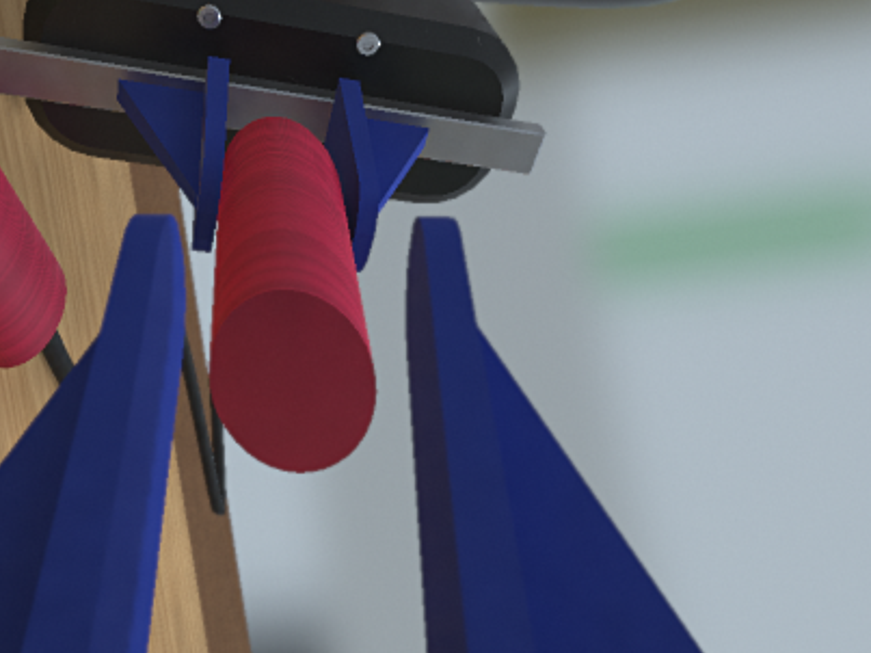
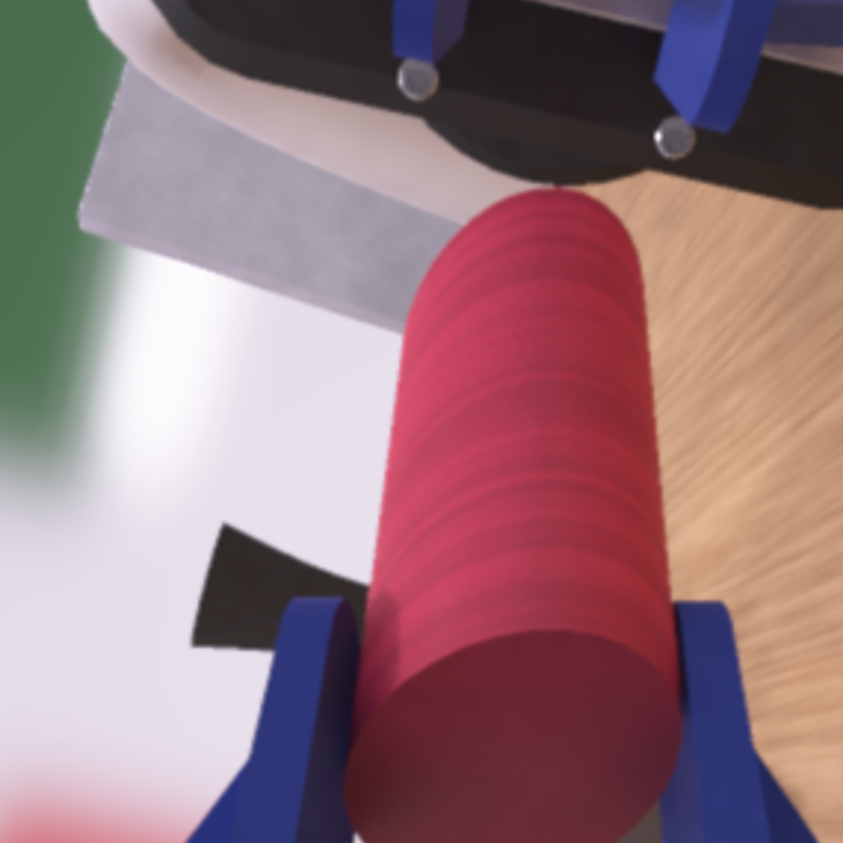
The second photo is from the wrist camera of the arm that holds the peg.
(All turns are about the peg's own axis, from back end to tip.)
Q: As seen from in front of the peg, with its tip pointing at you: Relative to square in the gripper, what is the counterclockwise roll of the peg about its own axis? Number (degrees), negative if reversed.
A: 20
